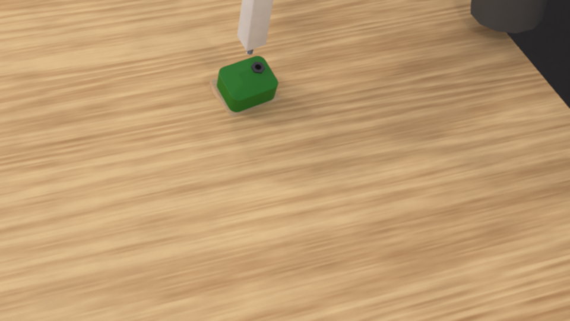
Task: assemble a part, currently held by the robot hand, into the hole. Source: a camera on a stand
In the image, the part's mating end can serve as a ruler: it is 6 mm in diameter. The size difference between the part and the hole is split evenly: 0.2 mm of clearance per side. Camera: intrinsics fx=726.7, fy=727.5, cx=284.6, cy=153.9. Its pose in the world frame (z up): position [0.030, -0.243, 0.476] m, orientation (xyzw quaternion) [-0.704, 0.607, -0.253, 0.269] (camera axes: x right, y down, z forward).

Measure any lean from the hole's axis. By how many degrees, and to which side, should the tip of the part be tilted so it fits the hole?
2° to the left
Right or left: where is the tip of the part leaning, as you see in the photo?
right
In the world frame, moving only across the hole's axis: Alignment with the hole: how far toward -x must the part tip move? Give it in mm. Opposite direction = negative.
-4.0
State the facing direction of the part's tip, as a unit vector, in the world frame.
[0.21, 0.14, -0.97]
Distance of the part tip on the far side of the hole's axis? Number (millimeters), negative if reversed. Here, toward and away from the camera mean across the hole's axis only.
-3.9
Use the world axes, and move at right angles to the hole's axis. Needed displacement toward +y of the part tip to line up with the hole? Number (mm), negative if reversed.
-10.7
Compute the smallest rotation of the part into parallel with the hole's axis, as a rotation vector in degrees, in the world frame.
[2, -1, 0]
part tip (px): [249, 52]
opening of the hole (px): [258, 67]
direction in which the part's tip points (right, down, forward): [-0.14, 0.49, 0.86]
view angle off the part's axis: 38 deg
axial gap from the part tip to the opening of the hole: 24.3 mm
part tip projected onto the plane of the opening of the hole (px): [246, 67]
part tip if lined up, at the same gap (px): [261, 51]
